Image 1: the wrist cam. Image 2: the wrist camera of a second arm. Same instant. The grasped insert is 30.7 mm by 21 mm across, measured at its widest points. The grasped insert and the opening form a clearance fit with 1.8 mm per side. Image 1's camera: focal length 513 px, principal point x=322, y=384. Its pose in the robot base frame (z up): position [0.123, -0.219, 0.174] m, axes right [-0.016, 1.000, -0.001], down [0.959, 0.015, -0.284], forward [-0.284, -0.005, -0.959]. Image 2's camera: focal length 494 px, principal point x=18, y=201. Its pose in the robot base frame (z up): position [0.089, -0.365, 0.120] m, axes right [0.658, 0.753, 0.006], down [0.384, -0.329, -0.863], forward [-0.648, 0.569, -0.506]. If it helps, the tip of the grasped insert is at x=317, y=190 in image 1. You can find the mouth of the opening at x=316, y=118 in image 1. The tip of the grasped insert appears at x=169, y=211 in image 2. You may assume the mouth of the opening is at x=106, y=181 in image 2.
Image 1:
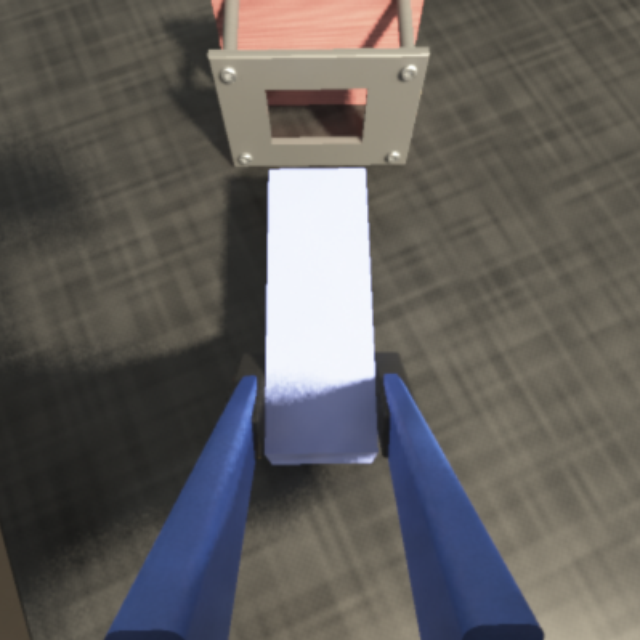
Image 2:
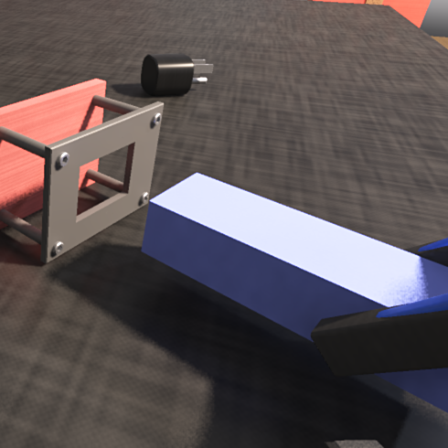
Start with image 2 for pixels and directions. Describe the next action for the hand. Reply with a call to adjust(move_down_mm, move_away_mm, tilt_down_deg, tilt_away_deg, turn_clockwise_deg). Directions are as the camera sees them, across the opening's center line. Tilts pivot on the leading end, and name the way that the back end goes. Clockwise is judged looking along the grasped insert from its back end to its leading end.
adjust(-0.6, -0.4, 0, 0, 0)
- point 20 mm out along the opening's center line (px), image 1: x=317, y=165
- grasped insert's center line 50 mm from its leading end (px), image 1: x=319, y=327
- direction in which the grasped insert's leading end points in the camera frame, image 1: [-0.02, -0.96, 0.28]
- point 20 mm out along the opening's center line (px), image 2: x=148, y=200
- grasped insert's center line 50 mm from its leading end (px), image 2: x=314, y=275
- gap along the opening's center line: 29 mm
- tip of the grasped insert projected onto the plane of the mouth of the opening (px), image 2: x=105, y=183
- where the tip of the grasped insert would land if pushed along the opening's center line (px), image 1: x=316, y=120
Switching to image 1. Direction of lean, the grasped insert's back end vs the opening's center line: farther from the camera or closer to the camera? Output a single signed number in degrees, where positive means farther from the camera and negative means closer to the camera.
0
